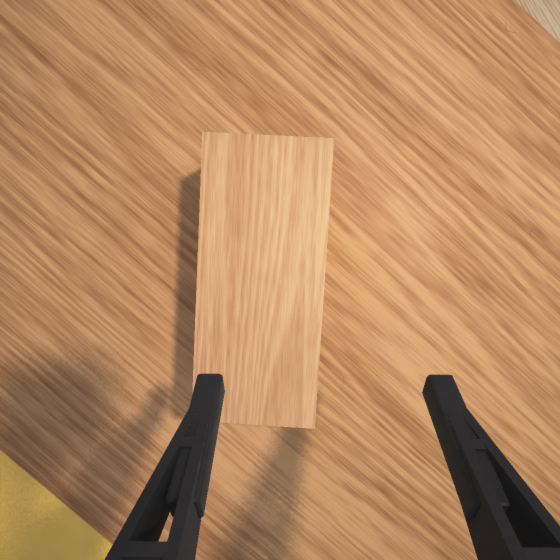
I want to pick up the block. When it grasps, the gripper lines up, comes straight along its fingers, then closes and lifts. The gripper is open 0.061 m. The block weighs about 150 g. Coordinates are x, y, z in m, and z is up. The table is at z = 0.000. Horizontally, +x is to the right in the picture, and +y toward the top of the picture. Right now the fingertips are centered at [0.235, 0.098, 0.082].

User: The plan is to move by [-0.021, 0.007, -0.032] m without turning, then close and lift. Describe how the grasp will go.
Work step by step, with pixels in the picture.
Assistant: Open fingertips: [185, 335] and [342, 335]
Their height above the table: 0.050 m
Way in: clear.
Between the pads: nothing. They close 0.007 m short of it.
Answer: The fingers miss it, and close on air.

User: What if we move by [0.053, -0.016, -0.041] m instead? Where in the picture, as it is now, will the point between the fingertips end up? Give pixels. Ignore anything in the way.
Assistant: [442, 386]

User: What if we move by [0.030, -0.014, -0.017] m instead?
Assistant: [404, 406]

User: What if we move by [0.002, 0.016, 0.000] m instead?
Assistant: [330, 330]

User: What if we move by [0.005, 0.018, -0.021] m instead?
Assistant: [331, 313]

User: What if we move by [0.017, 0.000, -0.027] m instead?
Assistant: [363, 358]

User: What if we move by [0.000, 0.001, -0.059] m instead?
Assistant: [312, 334]

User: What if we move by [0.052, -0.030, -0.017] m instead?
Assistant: [466, 449]
